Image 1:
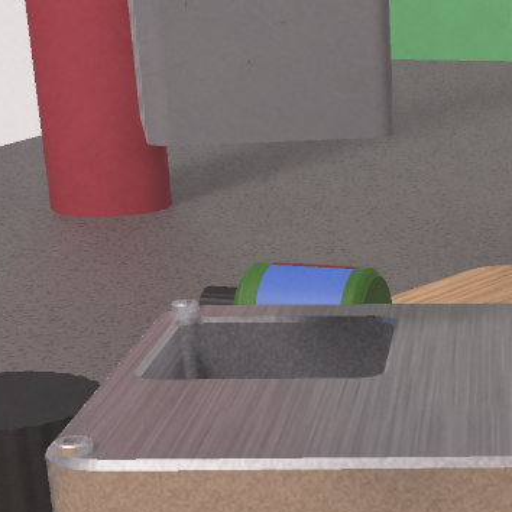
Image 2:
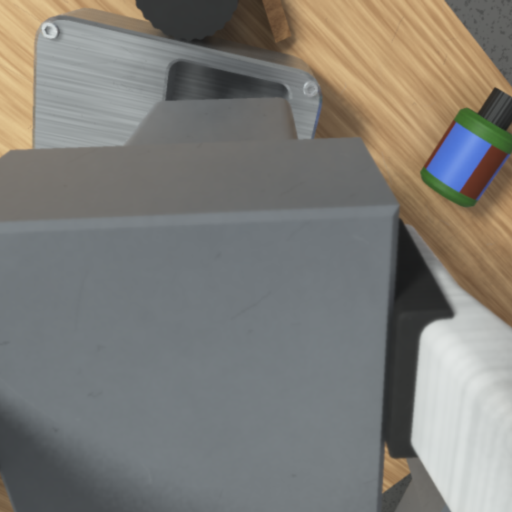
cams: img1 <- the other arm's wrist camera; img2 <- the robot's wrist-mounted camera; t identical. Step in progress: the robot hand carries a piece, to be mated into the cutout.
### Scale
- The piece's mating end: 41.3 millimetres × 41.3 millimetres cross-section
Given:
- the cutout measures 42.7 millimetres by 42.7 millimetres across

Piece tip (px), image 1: (262, 124)
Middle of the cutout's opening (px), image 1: (274, 345)
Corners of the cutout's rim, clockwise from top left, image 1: (182, 318), (395, 316), (381, 376), (134, 378)
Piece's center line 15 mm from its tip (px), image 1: (255, 36)
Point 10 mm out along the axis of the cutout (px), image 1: (271, 292)
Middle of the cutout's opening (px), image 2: (222, 132)
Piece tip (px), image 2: (226, 168)
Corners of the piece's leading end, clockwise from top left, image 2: (147, 101), (291, 96), (295, 227), (166, 233)
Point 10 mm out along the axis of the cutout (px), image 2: (221, 140)
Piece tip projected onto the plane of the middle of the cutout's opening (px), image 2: (229, 134)
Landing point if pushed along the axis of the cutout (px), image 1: (277, 341)

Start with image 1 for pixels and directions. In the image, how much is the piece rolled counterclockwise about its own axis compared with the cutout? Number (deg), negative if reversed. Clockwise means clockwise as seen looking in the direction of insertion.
+14

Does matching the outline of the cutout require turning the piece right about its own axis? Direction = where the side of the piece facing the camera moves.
No

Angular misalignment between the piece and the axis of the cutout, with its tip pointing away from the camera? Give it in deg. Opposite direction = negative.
+1

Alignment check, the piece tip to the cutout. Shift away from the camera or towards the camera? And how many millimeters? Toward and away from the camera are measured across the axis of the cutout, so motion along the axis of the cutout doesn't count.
Towards, 2.8 mm

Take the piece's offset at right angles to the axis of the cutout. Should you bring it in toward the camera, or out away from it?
In toward the camera

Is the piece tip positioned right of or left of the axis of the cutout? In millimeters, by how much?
Right, 0.5 mm

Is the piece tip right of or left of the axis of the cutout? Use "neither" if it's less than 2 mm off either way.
neither
